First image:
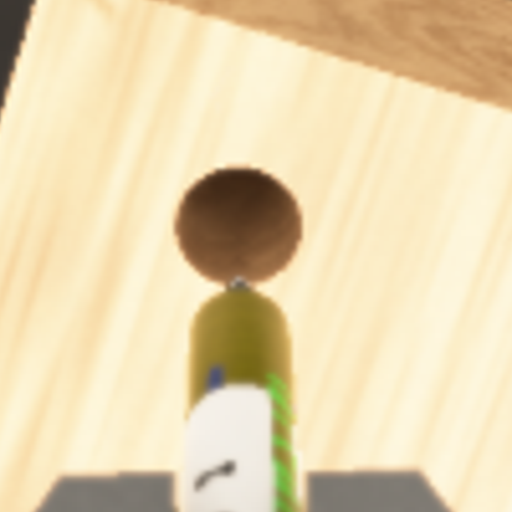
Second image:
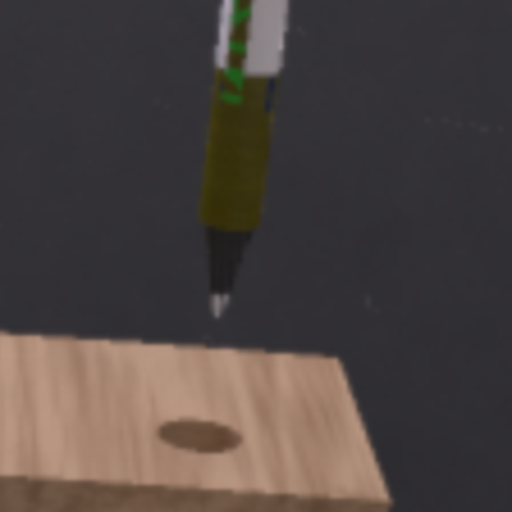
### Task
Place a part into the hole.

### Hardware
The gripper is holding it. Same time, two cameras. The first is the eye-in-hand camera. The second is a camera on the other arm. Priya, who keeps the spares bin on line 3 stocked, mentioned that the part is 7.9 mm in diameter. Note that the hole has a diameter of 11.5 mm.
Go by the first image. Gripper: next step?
It's lined up and straight, so push it straight in.
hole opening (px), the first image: [238, 227]
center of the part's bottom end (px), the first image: [239, 281]
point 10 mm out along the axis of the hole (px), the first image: [238, 264]
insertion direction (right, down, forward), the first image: [-0.01, -0.33, 0.94]
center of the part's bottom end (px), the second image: [217, 316]
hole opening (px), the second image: [199, 436]
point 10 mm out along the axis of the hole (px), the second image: [207, 366]
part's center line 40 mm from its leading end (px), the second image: [253, 19]
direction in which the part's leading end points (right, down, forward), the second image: [-0.09, 0.85, 0.52]
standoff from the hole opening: 17.5 mm
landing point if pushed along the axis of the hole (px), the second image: [203, 439]
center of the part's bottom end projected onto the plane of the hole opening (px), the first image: [238, 214]
